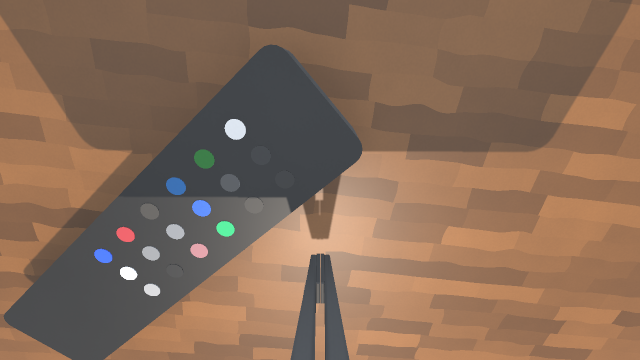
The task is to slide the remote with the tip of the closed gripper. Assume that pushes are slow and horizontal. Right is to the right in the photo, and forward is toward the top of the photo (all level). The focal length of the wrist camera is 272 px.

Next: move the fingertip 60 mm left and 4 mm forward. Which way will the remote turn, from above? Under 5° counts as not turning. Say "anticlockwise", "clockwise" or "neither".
neither

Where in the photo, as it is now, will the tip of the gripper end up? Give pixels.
(182, 255)

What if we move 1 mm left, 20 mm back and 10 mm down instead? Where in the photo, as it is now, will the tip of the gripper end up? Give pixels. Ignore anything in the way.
(318, 281)
